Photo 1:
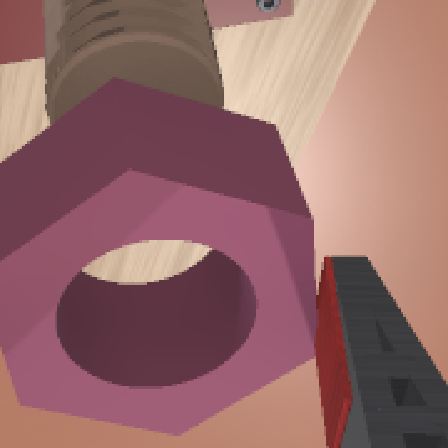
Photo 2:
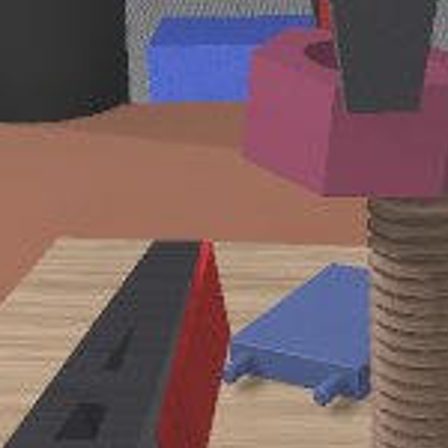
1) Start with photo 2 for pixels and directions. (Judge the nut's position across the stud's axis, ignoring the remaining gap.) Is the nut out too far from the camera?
No

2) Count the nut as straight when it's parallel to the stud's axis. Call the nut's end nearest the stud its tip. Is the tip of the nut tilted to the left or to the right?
The tip is tilted to the left.

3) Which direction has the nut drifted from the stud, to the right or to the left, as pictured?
It has drifted to the left.

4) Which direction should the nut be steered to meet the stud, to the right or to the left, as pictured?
It should be steered to the right.

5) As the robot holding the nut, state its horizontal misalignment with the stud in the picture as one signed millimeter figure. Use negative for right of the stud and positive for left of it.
+13.5 mm
